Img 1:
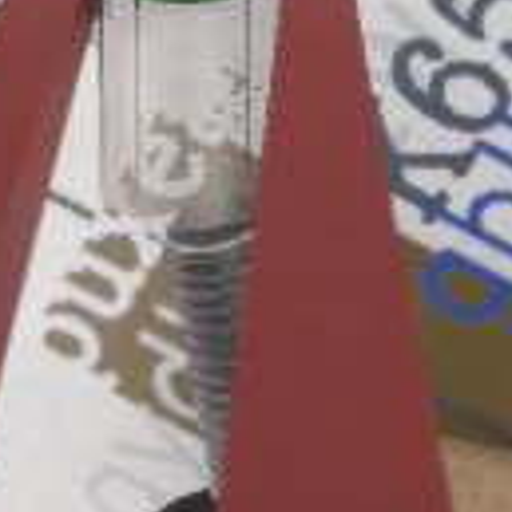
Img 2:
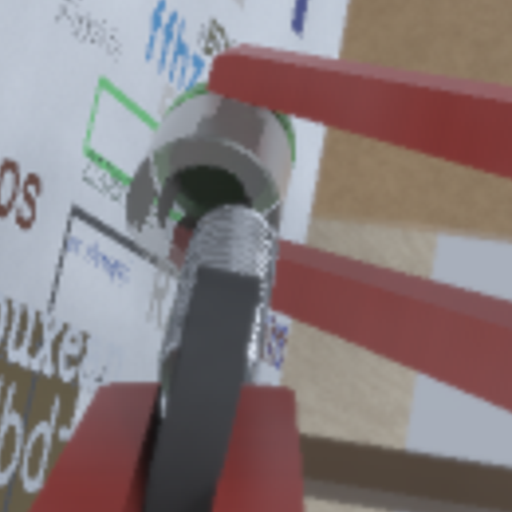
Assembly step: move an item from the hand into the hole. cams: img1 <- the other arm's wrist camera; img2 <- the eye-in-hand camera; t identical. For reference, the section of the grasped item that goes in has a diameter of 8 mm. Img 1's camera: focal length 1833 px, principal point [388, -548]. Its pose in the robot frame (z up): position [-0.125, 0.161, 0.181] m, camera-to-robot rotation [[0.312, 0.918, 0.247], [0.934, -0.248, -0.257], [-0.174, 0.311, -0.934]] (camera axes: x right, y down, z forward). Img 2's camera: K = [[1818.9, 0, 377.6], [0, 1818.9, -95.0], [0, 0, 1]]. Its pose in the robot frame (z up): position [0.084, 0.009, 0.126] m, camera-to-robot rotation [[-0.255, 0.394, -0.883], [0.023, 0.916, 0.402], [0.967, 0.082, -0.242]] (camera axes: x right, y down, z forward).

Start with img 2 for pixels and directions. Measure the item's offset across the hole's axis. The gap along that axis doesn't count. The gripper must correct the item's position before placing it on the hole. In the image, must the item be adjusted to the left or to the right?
To the left

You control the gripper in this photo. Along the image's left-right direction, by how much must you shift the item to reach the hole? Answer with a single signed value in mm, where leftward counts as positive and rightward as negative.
+3.6 mm

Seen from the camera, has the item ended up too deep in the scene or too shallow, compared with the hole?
Too deep

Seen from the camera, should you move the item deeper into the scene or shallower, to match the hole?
Shallower

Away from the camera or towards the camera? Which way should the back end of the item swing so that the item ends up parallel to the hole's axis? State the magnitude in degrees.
10 degrees towards

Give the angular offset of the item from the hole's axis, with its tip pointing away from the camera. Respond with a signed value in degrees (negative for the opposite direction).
-10
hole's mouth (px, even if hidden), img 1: [194, 186]
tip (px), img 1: [215, 219]
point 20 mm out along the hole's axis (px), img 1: [196, 441]
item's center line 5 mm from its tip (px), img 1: [228, 285]
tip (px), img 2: [234, 243]
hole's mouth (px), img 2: [202, 212]
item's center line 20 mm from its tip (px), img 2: [208, 367]
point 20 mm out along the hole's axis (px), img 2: [174, 290]
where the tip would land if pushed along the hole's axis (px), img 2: [235, 240]
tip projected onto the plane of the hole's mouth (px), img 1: [215, 209]
